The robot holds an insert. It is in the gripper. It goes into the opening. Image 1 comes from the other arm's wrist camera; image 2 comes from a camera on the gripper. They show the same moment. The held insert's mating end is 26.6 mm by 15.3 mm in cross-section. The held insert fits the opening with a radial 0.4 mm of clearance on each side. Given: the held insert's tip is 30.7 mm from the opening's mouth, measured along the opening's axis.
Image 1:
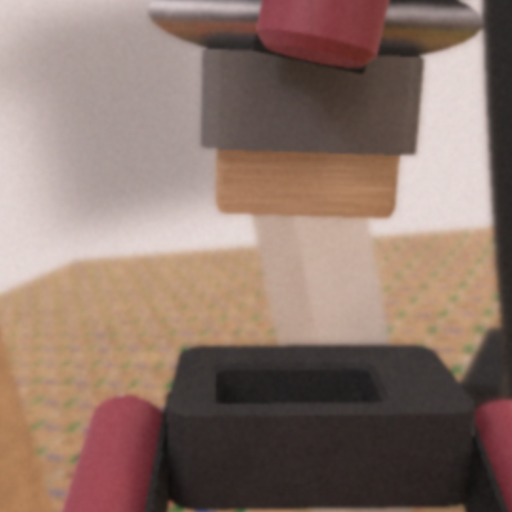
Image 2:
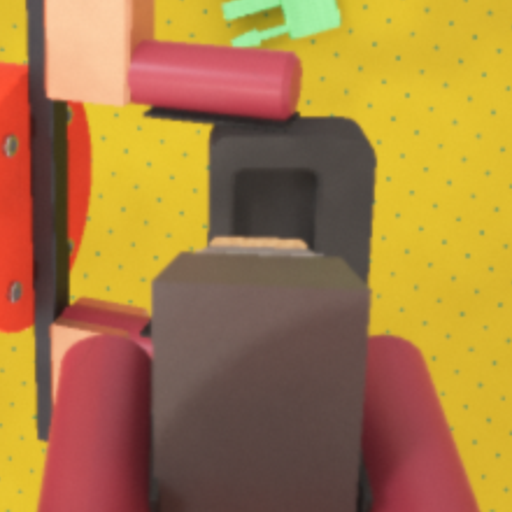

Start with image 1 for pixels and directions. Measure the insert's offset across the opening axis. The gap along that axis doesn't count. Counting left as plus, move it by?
1 mm

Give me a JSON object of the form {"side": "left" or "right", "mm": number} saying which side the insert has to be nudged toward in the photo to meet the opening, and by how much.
{"side": "left", "mm": 1}

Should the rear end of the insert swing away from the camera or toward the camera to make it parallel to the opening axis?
away

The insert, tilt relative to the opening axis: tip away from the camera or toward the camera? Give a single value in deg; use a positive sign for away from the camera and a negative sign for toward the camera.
2.6

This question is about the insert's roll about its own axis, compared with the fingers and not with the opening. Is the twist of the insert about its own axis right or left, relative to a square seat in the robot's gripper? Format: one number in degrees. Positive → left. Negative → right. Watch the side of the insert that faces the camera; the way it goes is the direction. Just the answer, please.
-0.2

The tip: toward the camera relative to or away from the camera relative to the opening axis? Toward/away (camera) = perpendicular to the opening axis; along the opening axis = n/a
toward

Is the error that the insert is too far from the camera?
No

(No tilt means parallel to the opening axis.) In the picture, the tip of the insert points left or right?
left

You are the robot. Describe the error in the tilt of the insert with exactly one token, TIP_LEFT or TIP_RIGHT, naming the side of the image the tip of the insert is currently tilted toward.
TIP_LEFT
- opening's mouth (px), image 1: [295, 381]
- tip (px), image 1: [301, 206]
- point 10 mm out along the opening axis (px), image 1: [296, 325]
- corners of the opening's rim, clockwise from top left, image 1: [216, 364], [367, 363], [384, 399], [213, 401]
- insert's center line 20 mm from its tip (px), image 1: [308, 74]
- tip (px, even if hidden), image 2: [256, 308]
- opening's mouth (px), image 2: [274, 238]
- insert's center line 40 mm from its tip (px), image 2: [254, 462]
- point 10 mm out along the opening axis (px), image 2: [277, 258]
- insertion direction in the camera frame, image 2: [0.06, -0.30, 0.95]
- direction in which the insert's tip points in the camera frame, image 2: [0.11, -0.33, 0.94]
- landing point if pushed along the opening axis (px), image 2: [249, 239]
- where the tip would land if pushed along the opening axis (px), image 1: [299, 392]

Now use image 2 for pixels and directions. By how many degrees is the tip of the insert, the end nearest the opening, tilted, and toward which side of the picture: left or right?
3.1° to the right

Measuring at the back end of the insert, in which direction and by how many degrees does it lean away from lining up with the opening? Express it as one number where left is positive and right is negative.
+3.1°

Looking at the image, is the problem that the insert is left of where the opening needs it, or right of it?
It's left of it.

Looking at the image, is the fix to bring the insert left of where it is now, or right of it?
The fix is to bring it right.
